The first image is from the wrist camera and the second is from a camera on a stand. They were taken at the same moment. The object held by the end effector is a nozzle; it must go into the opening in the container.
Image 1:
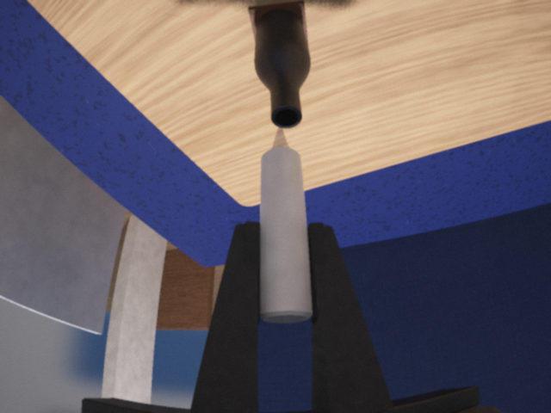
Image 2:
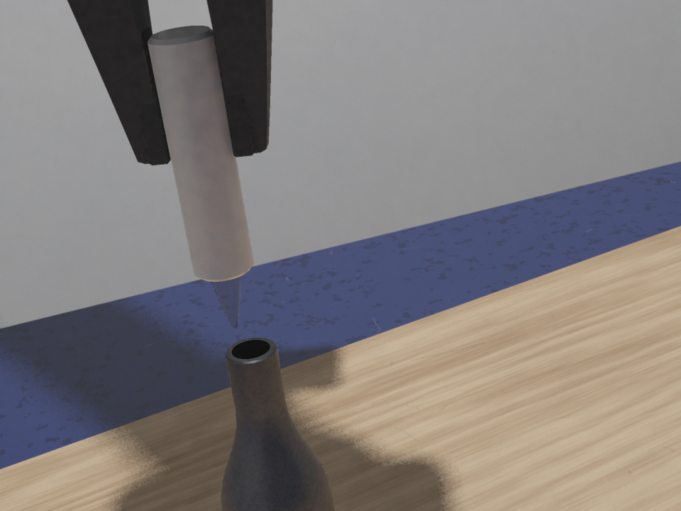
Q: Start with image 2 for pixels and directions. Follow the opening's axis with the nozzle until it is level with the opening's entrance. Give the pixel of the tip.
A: (239, 350)

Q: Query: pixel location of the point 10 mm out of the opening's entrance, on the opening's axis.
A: (244, 314)

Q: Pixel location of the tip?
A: (234, 326)

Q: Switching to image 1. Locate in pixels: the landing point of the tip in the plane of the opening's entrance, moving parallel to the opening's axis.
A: (279, 117)

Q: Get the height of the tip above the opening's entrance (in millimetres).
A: 6.9 mm

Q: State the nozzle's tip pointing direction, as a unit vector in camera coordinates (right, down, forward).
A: [-0.01, -0.85, 0.53]

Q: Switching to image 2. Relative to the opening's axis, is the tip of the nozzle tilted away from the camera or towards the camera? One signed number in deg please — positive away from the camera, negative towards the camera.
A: 1.2

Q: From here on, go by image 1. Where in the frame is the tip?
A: (279, 128)

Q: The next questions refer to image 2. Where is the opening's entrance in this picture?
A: (250, 349)

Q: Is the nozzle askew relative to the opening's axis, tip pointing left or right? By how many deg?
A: right, 0.3°

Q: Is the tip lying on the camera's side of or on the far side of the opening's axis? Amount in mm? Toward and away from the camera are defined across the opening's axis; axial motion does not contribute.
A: far side, 0.5 mm

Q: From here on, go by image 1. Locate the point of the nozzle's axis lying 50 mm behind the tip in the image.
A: (283, 240)

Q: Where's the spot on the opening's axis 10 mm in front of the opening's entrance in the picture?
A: (287, 134)

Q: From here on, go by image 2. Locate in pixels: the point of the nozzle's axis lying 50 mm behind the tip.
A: (200, 139)

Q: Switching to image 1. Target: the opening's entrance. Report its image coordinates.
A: (286, 118)

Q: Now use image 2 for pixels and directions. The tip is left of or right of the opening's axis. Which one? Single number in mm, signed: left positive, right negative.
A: 3.0
